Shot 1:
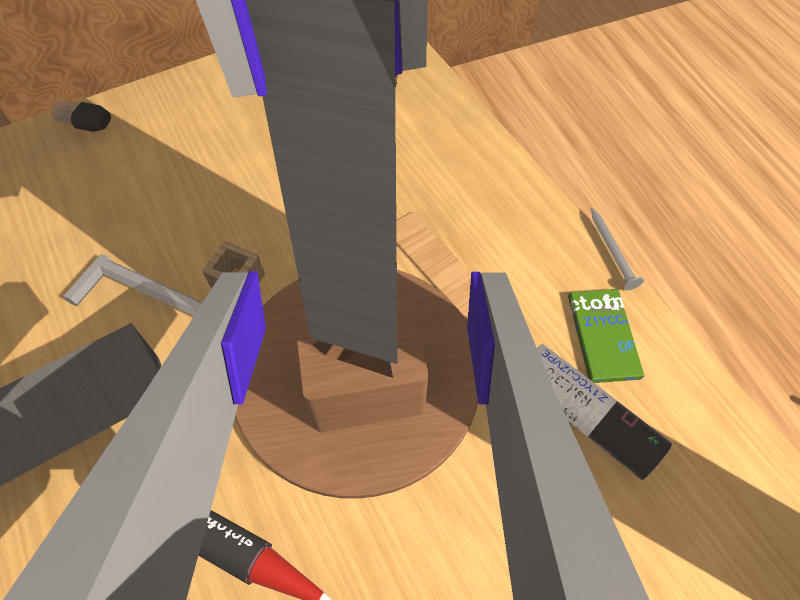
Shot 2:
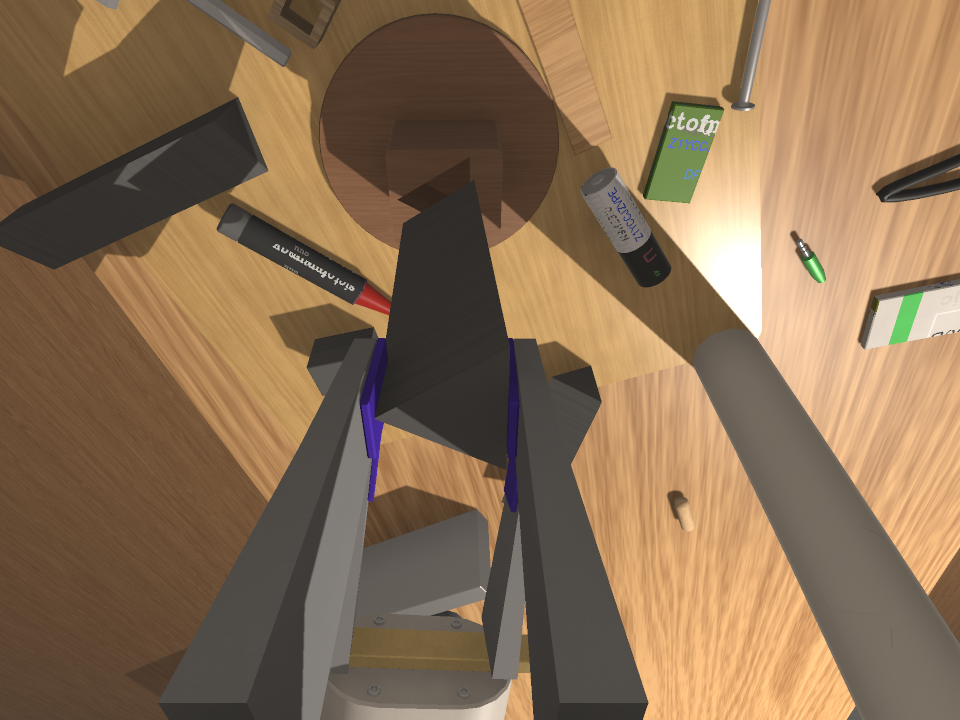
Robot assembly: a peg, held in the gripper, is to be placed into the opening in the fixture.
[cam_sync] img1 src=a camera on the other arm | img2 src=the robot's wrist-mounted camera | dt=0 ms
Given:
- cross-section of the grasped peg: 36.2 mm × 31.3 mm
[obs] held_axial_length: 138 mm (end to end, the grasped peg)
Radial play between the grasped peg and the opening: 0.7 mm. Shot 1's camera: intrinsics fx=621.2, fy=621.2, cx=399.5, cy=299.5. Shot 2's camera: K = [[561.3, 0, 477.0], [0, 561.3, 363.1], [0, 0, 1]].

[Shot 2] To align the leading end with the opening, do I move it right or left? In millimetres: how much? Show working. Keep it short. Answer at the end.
Leading end at [450, 222], opening at [445, 199]
Gap along the axis ≈ 15.6 mm
Pushed straight in, it lands at [450, 206]
Its miss has a component of 4.9 px right
Scale that way ≈ 2.18 px/mm
Offset = 4.9 / 2.18 = 2.2 mm
Answer: left, 2.2 mm
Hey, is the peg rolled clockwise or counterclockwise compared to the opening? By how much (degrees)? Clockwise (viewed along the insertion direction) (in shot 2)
0°
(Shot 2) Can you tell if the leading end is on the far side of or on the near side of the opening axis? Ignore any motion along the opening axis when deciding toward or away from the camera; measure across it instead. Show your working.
Shot 2: leading end at [450, 222], opening at [445, 199]
Shot 1: leading end at [363, 330], opening at [359, 340]
Let g be the gap along the axis, d the offset away from shot 2's camera, and s the offset to the right in shot 2
s ≈ 2.2 mm
In shot 2 it looks 9.6 mm out along the axis: 0.41 g + 0.91 d - 0.01 s = 9.6
In shot 1 it looks 3.9 mm out along the axis: 0.45 g - 0.89 d - 0.01 s = 3.9
Solving: g = 15.7 mm, d = 3.5 mm
Answer: far side
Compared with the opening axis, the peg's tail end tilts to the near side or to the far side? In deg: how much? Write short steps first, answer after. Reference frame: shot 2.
If it were straight, the peg would be seen about 26° from end-on
It's seen about 19° from end-on
Its tail end leans 26 - 19 = 7° to the near side, so its leading end points to the far side
Answer: near side, 7°
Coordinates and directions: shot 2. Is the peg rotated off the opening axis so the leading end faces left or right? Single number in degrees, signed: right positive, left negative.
-1
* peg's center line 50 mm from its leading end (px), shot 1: [356, 242]
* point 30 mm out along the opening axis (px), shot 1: [354, 304]
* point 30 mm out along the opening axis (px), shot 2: [445, 229]
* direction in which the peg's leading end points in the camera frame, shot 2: [-0.06, -0.54, 0.84]
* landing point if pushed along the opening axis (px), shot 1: [365, 347]
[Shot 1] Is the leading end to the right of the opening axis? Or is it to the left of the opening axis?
right
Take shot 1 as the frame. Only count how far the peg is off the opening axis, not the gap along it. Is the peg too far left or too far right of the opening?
right
